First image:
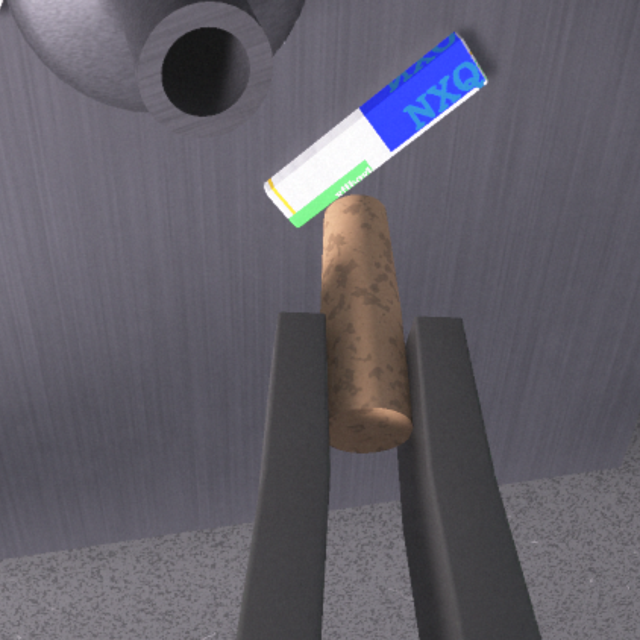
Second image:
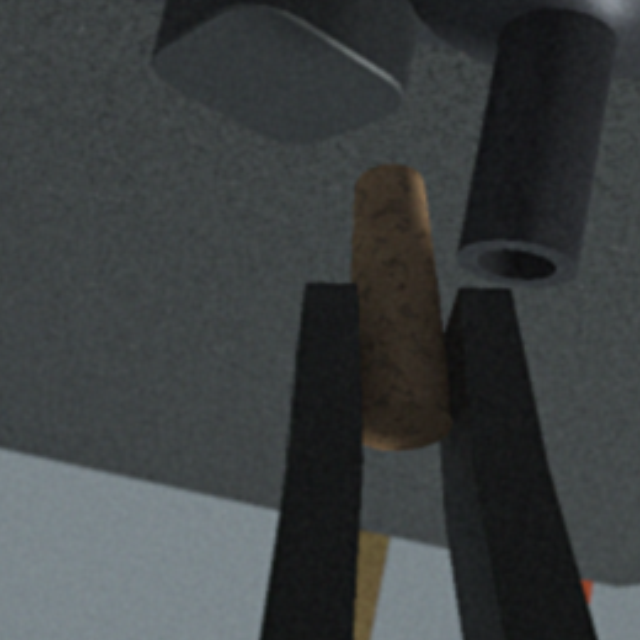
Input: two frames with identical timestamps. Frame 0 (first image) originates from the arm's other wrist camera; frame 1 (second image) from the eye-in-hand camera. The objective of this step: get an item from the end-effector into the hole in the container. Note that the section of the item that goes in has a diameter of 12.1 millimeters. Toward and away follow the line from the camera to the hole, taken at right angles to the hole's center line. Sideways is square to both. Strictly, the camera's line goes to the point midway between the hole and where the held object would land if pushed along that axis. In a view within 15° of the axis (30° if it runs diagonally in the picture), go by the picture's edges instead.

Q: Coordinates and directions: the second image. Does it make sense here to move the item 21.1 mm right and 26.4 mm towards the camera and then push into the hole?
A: No. That move goes the wrong way. Swing the item's back end 12° left and 17° away from the camera, pivoting on its tip. Shift the item 21.1 mm right and 26.4 mm away from the camera. Then slide it straight in.
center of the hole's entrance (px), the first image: [205, 73]
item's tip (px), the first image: [355, 216]
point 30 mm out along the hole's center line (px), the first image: [245, 172]
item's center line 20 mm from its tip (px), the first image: [360, 317]
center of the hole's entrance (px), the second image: [516, 265]
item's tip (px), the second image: [388, 187]
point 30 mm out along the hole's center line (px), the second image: [483, 440]
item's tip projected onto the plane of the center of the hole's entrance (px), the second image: [391, 175]
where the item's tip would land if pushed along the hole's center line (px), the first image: [352, 210]
